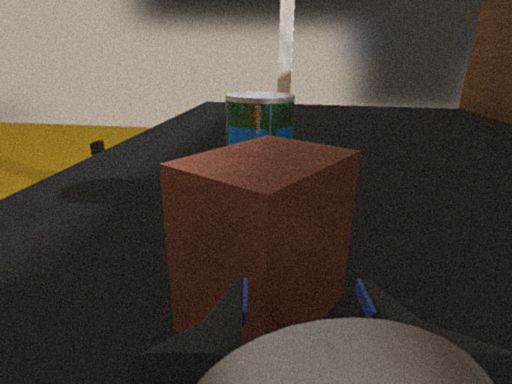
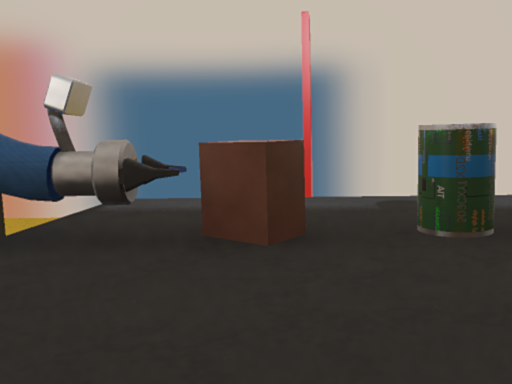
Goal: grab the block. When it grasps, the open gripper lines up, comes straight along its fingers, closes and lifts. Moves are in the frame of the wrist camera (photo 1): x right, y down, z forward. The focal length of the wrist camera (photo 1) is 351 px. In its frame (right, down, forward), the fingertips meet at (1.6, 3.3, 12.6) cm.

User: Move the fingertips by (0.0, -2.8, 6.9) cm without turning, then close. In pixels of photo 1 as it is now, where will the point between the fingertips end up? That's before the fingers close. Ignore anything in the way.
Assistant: (286, 201)

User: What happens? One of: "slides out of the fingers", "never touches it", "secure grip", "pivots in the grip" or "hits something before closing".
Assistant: hits something before closing

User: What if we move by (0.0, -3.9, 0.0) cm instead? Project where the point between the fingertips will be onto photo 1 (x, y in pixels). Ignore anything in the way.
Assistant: (301, 176)

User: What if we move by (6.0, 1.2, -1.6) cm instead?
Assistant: (498, 335)

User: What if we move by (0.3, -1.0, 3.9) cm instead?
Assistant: (297, 241)

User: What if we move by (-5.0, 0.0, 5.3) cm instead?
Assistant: (189, 257)
